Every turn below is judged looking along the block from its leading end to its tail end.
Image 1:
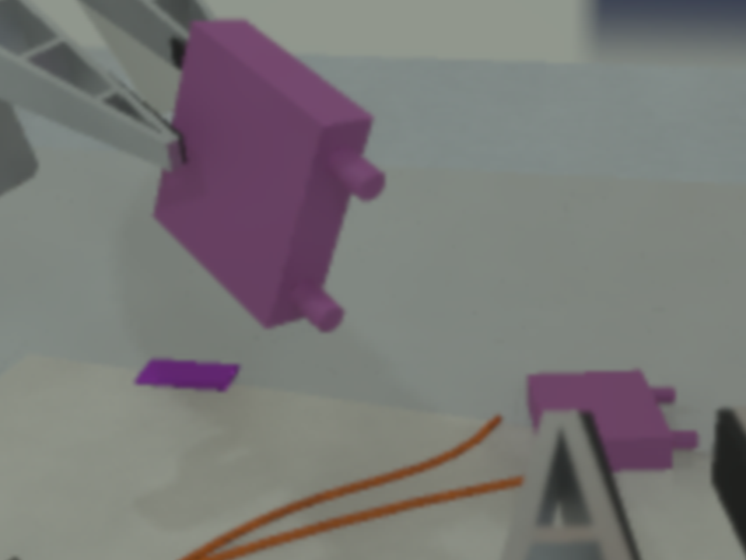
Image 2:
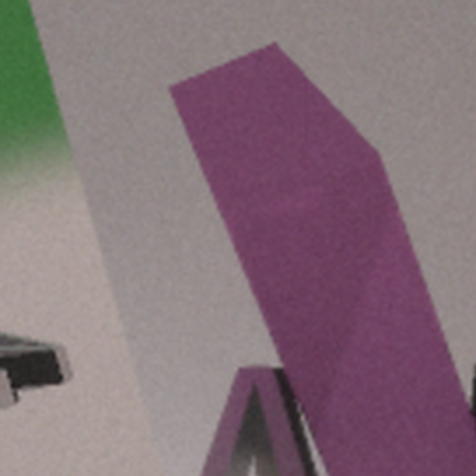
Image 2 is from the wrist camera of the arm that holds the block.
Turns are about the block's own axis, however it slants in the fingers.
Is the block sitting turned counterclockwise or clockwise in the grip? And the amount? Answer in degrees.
Clockwise, 21°
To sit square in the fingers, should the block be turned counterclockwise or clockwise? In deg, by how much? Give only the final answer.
Counterclockwise, 21°
